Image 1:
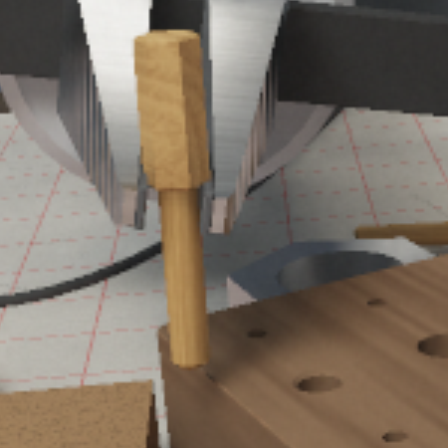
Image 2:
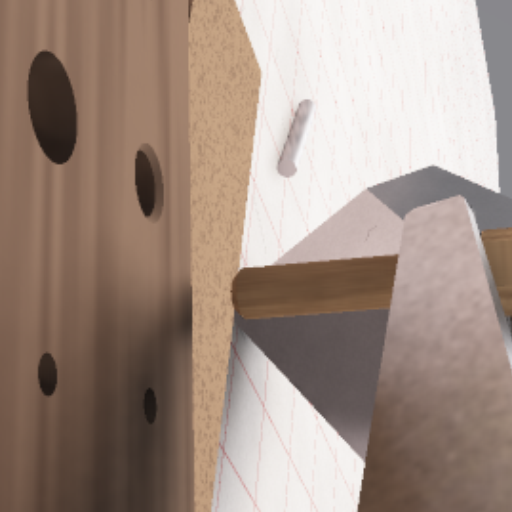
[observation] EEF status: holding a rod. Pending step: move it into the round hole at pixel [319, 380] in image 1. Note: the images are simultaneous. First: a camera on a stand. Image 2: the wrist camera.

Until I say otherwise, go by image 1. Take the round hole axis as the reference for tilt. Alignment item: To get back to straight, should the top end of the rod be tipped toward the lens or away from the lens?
The top end should be tipped 2° toward the lens.

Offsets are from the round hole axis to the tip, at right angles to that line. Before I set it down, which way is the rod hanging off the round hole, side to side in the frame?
Left

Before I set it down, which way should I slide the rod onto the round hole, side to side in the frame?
Right

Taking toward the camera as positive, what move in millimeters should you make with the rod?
1.4 mm
